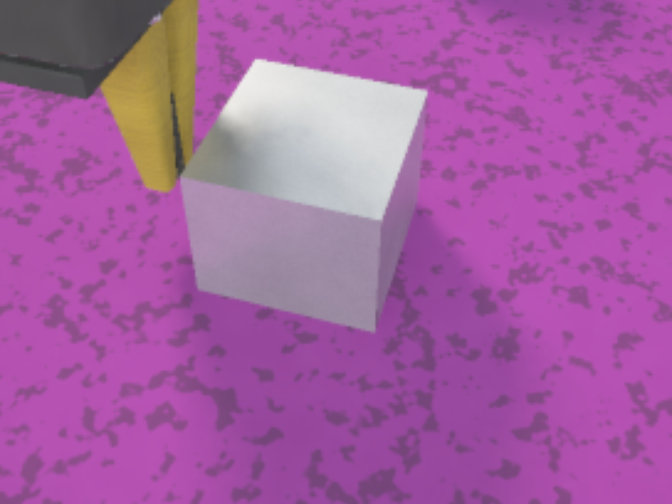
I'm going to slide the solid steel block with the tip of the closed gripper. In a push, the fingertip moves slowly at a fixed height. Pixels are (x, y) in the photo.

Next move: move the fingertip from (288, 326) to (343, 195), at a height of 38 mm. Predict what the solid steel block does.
It slides, and turns counterclockwise by about 15° (seen from above).
